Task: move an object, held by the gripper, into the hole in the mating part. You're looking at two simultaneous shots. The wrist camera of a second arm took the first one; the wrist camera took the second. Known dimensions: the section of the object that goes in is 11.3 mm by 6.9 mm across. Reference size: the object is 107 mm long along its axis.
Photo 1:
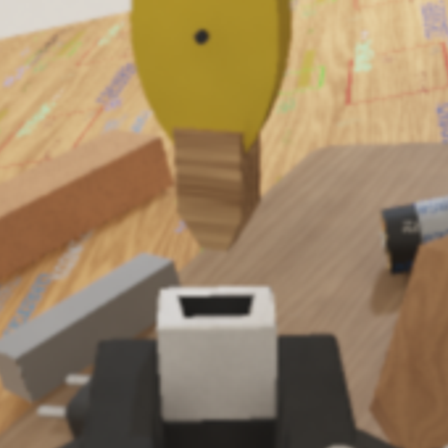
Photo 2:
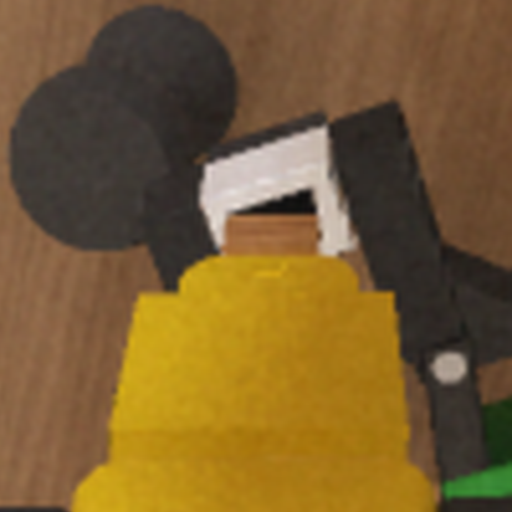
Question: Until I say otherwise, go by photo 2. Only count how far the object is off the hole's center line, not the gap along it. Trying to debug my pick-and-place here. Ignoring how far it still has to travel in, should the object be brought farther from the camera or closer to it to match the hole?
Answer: Farther
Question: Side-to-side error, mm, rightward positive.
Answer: -1 mm
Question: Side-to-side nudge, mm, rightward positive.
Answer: 1 mm
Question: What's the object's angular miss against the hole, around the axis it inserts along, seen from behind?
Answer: 18 degrees clockwise
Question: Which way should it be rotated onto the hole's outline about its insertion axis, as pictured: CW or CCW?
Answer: CCW
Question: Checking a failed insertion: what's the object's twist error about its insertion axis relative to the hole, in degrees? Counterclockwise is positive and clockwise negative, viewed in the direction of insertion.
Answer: -18°
